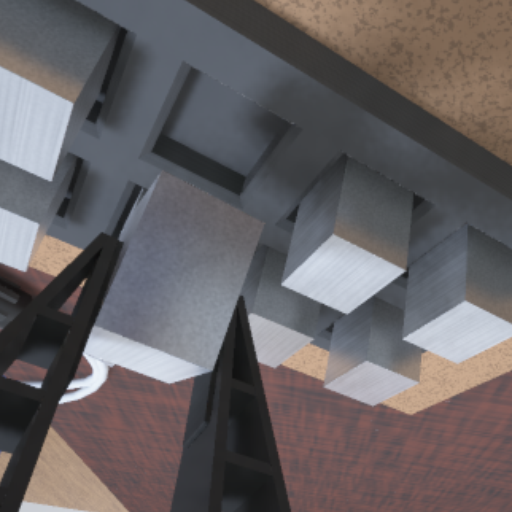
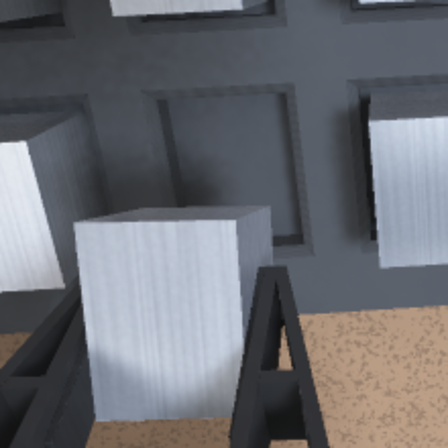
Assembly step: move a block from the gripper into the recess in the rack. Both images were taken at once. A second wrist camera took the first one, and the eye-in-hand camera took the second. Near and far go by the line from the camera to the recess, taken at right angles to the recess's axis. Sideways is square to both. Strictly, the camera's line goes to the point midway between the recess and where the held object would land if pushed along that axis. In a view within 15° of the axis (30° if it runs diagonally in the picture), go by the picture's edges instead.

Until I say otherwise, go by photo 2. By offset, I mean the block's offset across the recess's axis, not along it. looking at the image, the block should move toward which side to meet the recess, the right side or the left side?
the left side
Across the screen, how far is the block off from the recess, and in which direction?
6.6 mm to the right
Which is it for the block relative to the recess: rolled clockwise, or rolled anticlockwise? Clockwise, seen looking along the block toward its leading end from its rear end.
clockwise
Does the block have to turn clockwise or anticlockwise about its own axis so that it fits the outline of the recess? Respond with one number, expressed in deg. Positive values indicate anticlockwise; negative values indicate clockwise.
3
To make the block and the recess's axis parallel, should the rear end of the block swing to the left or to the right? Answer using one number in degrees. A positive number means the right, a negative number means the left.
7
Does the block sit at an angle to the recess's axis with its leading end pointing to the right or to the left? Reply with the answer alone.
right
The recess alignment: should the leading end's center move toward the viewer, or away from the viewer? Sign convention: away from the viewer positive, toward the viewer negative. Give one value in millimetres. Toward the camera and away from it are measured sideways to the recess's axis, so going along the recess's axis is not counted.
-7.7
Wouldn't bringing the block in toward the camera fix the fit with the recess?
Yes
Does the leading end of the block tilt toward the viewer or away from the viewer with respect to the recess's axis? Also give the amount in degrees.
away, 11 degrees
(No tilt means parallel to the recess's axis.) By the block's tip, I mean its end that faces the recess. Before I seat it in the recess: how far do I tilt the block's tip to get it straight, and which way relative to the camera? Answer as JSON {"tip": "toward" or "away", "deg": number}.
{"tip": "toward", "deg": 11}
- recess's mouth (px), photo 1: (216, 144)
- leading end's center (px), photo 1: (193, 219)
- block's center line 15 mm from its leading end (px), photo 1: (165, 289)
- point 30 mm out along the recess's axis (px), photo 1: (180, 245)
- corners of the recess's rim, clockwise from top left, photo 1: (188, 72), (291, 130), (238, 201), (148, 157)
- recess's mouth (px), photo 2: (231, 178)
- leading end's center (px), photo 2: (213, 286)
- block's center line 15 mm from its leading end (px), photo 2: (190, 303)
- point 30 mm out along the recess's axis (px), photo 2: (198, 226)
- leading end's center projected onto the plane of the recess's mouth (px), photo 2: (243, 228)
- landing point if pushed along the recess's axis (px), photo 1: (230, 115)
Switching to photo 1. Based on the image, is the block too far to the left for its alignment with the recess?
No
